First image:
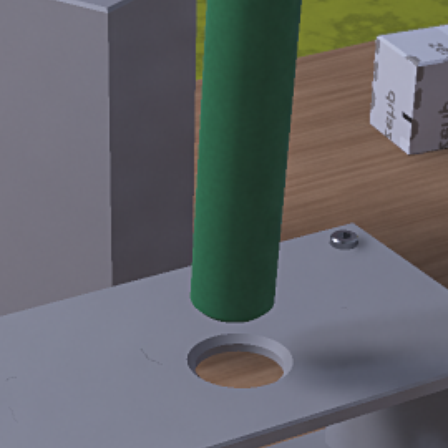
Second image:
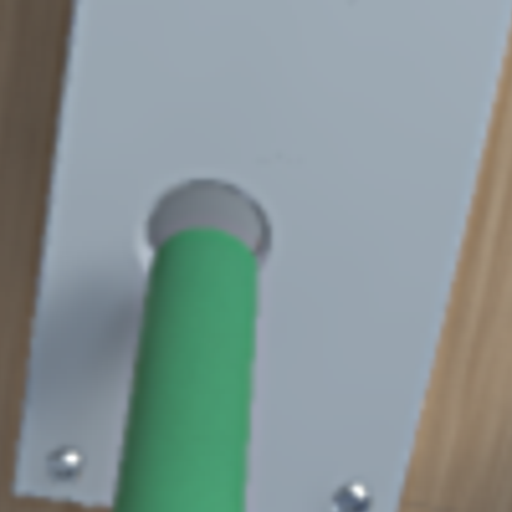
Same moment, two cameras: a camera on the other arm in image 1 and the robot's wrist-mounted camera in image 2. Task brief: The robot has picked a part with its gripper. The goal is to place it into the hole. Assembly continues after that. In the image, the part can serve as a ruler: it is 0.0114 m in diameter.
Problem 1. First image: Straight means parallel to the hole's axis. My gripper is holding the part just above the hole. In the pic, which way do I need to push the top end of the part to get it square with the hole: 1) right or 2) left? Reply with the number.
2

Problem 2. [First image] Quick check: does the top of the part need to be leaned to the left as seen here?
Yes.

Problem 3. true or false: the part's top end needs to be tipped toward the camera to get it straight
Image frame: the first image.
false

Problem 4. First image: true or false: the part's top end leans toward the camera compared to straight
true

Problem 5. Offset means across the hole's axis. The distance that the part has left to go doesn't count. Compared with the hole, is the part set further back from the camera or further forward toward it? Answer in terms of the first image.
Further forward

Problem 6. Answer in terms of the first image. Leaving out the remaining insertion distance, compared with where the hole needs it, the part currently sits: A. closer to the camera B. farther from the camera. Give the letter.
A
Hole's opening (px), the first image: [239, 360]
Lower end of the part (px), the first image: [231, 304]
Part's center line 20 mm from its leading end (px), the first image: [241, 169]
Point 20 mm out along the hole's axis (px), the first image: [244, 229]
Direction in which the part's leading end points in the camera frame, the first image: [-0.01, 0.79, 0.61]
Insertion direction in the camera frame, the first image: [0.02, 0.81, 0.58]
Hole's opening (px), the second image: [203, 239]
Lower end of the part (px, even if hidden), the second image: [204, 270]
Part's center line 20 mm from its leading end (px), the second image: [192, 379]
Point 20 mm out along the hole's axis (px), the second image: [201, 339]
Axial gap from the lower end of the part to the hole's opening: 9.2 mm
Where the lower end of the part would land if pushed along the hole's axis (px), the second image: [205, 226]
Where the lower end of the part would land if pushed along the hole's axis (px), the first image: [230, 362]
